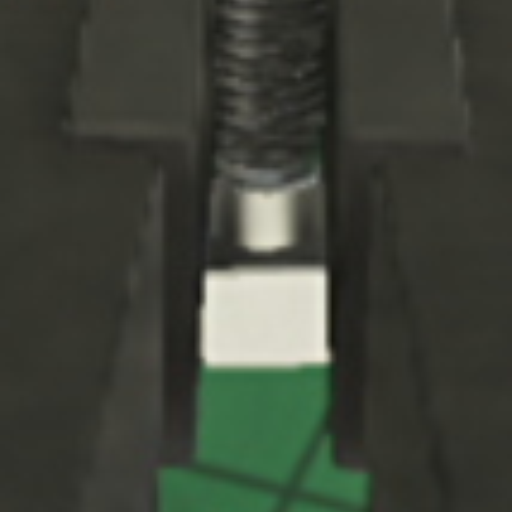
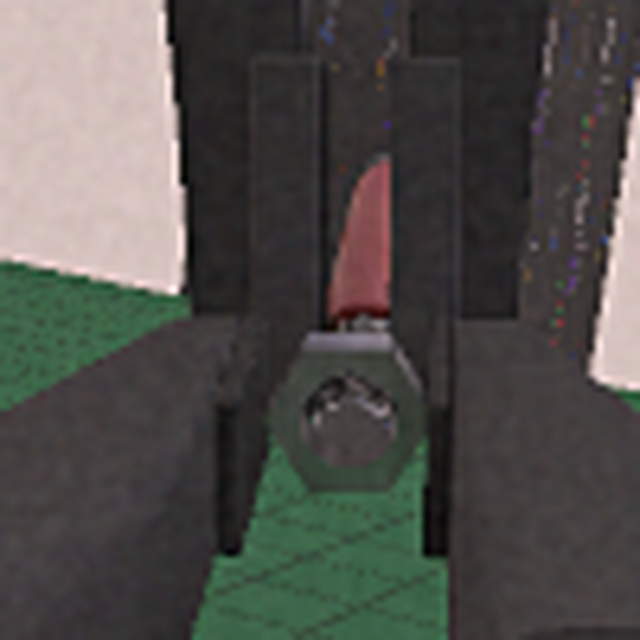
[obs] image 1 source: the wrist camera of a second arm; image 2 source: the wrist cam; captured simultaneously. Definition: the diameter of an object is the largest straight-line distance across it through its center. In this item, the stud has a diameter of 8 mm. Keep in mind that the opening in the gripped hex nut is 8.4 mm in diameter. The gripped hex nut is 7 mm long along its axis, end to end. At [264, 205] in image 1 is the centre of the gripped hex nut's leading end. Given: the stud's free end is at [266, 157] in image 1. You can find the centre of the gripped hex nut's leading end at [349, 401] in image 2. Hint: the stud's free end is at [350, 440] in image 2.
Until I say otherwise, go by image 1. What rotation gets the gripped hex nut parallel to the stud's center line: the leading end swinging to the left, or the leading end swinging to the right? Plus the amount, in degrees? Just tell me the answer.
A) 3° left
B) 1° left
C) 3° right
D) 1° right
C

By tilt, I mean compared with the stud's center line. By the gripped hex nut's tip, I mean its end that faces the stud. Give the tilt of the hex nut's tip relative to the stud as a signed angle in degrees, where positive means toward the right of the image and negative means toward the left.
-3°

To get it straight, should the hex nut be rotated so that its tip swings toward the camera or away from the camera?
Toward the camera

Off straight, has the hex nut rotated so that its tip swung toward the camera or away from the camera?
Away from the camera
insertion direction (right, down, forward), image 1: [0.02, -0.84, -0.54]

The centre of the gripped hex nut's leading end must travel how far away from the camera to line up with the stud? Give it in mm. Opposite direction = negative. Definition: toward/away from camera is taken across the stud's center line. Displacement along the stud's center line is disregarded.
3.9

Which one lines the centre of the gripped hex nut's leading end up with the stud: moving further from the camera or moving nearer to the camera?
further
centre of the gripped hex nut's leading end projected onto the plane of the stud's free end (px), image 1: [265, 197]
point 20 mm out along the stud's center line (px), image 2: [338, 518]
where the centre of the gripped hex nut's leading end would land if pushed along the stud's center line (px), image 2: [350, 399]
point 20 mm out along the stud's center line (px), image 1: [262, 400]
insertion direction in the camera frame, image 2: [0.04, -0.29, 0.96]
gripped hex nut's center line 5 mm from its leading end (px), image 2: [349, 416]
